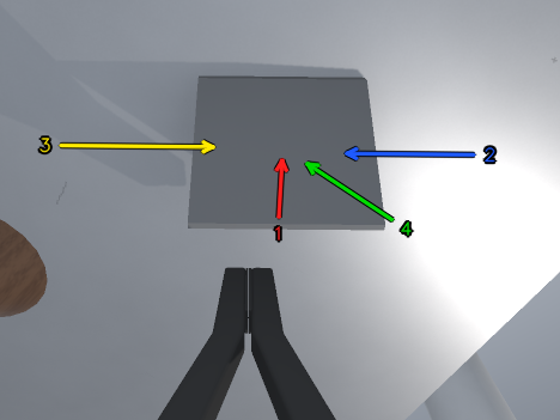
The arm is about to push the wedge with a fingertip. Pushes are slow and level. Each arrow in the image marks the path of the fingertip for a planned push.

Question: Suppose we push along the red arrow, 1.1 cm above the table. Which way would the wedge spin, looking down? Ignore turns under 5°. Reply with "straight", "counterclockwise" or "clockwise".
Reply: straight
